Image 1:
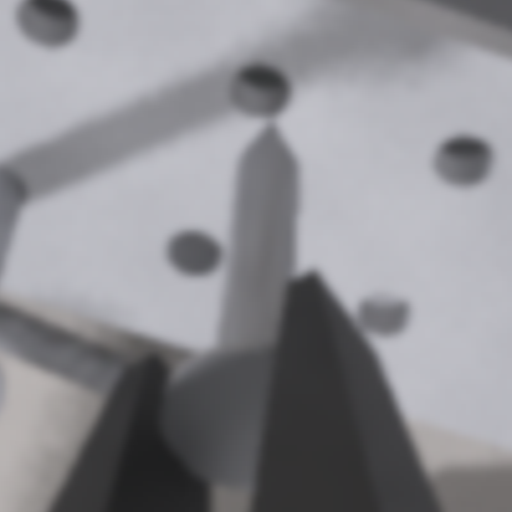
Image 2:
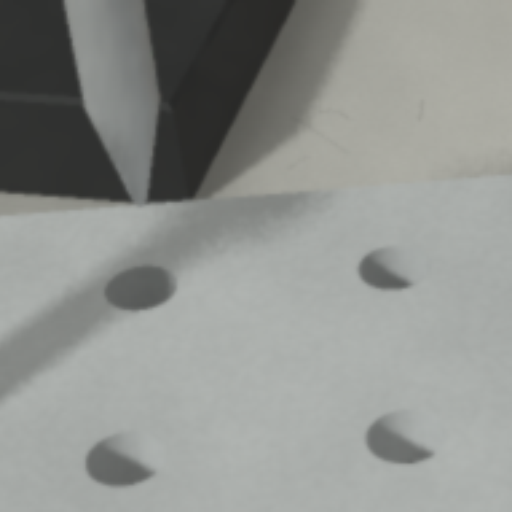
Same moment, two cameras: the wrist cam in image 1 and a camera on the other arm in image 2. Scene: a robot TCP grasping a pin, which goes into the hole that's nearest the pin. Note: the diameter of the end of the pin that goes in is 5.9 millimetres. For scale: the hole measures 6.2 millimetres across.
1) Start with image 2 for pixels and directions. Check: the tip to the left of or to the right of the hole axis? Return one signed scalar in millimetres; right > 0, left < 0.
1.4
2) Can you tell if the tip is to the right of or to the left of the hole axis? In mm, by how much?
Right, 1.4 mm
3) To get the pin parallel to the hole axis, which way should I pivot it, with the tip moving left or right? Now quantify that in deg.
Right, 1.3°
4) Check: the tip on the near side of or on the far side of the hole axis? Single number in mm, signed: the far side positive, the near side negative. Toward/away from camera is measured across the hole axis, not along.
1.2
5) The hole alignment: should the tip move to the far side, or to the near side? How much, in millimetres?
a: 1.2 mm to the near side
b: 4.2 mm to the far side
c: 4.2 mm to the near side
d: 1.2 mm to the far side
a
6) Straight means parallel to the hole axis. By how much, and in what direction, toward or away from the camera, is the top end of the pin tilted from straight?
6.4° away from the camera
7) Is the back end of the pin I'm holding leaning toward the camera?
No.
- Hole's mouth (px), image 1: [260, 92]
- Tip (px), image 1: [271, 125]
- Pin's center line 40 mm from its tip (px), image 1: [252, 374]
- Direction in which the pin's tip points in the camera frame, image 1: [0.03, -0.60, 0.80]
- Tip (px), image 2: [140, 204]
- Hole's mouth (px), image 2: [141, 288]
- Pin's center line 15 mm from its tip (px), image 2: [108, 24]
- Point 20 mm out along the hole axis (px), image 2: [94, 71]
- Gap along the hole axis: 7.1 mm
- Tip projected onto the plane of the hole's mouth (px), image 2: [155, 276]
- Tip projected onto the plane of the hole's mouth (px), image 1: [276, 84]
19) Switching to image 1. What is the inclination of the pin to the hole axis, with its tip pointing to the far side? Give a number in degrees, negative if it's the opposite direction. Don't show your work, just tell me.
6.3
